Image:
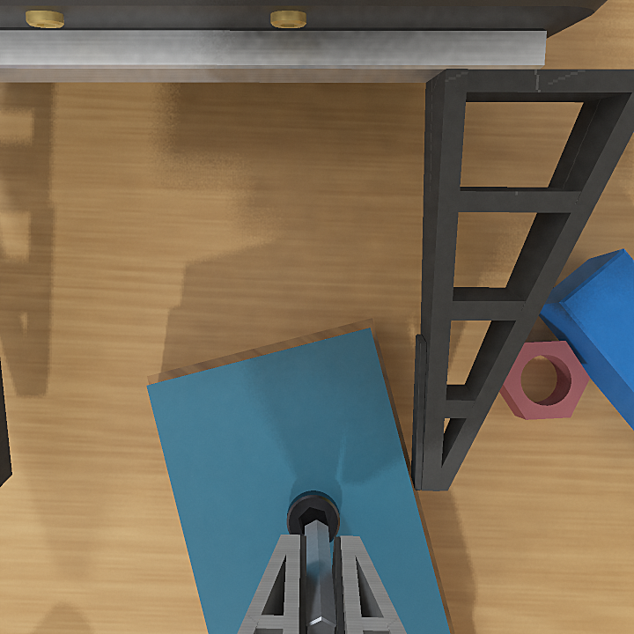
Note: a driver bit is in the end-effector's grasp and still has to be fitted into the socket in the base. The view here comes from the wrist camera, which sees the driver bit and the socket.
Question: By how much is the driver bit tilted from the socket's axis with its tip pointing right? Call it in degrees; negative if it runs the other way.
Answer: -1
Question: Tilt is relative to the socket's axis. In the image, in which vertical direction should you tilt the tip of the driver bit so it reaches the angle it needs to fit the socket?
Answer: Down
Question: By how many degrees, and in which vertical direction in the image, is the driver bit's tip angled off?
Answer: 10° up
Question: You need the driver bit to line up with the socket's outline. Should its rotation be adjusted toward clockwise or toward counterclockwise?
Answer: It should be adjusted toward counterclockwise.
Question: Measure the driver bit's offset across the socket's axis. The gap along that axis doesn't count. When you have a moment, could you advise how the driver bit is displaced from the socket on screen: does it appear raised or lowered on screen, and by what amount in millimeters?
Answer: Lowered, 1 mm
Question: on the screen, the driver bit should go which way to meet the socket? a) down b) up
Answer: b
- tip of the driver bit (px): (316, 531)
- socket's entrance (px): (313, 522)
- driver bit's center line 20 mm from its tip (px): (318, 589)
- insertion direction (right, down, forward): [-0.01, 0.04, 1.00]
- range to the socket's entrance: 13.2 cm
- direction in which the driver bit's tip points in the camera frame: [-0.02, -0.13, 0.99]
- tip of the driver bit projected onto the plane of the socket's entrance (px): (316, 529)
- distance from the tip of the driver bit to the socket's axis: 1 mm
